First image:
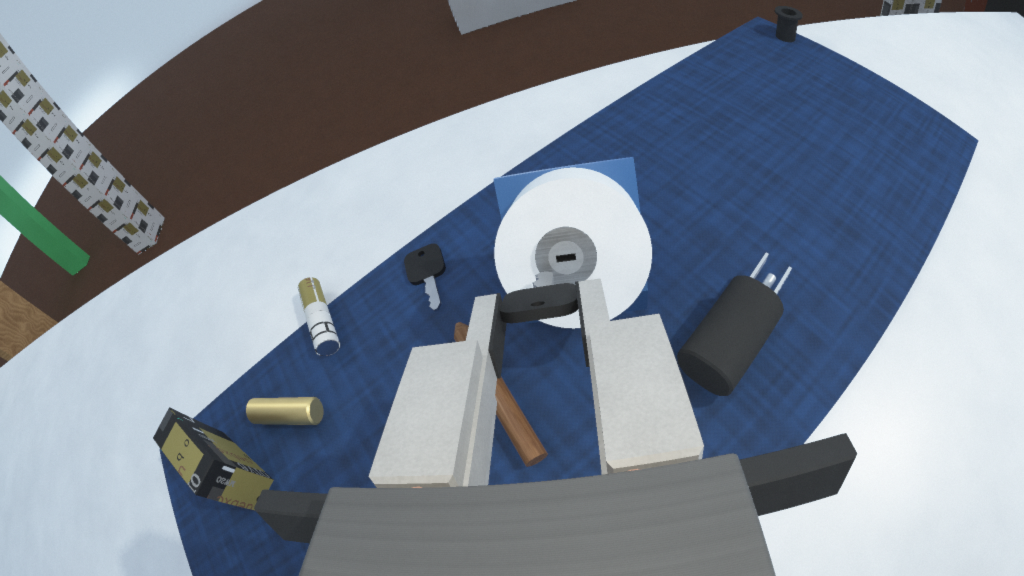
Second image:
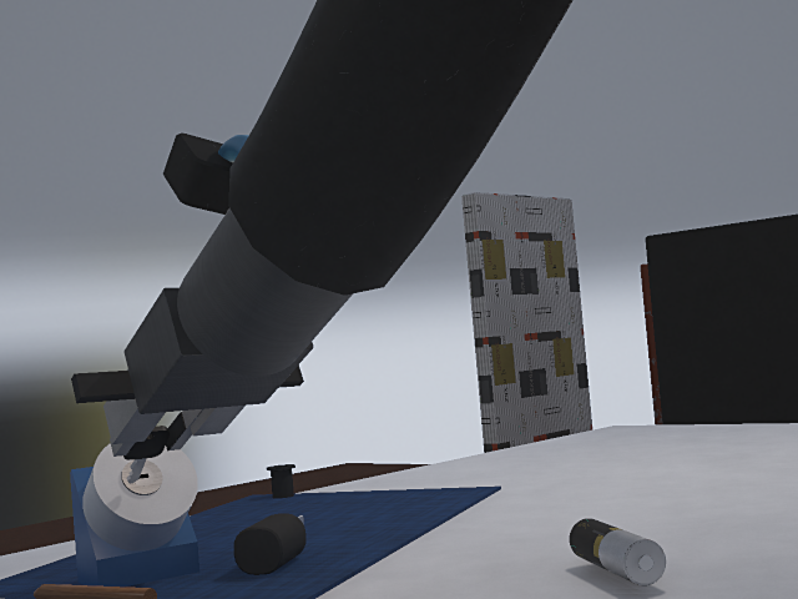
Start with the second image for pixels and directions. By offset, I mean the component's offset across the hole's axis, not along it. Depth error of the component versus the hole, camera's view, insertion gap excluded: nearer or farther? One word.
nearer
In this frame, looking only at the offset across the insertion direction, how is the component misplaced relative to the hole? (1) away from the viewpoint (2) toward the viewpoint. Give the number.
2
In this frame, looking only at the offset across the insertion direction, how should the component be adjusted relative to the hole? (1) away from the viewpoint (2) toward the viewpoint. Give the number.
1
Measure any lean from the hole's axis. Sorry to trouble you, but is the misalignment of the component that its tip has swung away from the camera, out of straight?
No
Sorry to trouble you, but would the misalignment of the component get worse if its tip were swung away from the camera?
No
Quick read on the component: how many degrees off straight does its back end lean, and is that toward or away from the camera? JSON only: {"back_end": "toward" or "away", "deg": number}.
{"back_end": "away", "deg": 7}
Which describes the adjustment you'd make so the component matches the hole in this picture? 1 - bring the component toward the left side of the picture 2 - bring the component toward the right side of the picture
2
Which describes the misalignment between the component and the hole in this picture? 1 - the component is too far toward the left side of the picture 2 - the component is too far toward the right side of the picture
1
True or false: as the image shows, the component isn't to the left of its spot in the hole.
False
